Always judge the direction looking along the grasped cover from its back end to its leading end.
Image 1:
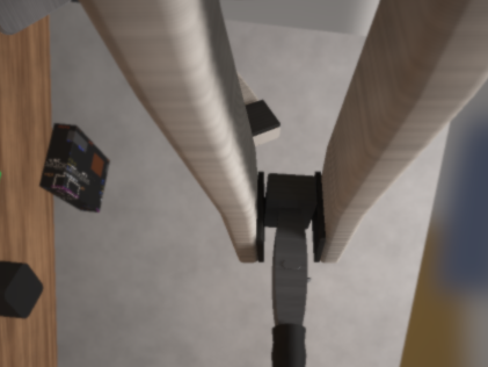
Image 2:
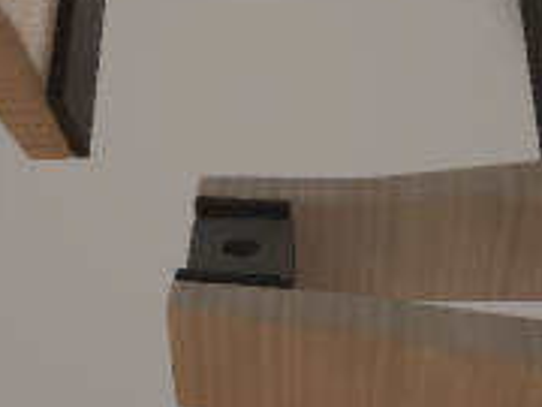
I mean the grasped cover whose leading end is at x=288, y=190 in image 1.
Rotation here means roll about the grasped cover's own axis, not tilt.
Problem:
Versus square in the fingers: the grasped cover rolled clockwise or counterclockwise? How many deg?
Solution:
5 degrees clockwise

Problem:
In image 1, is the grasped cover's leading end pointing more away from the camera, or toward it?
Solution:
Away

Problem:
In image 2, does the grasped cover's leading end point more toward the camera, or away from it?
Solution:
Toward
